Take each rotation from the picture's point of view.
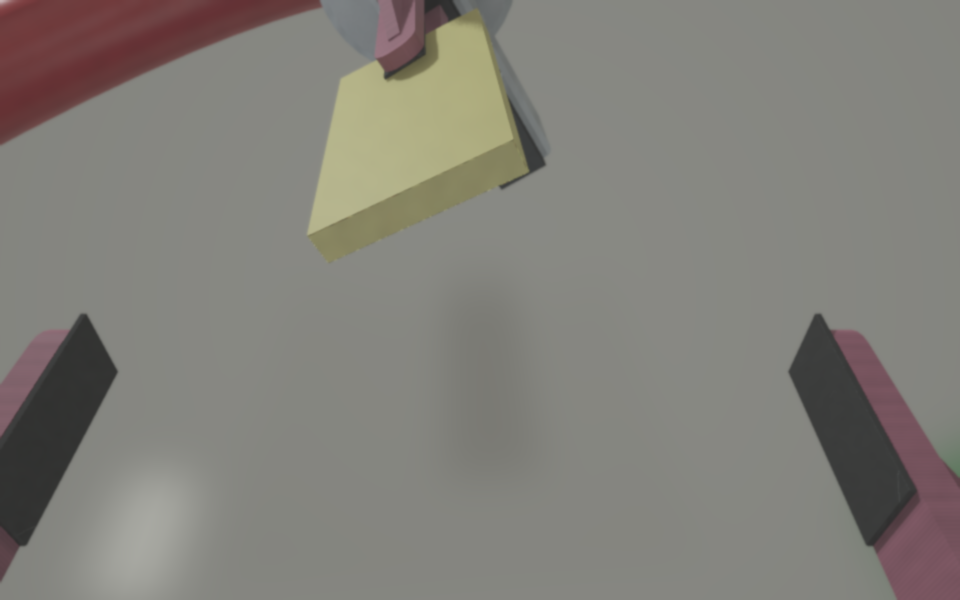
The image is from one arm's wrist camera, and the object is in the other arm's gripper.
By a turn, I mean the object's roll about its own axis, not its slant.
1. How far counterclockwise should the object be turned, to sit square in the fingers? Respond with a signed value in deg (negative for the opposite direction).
+5

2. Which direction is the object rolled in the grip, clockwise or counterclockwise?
Clockwise
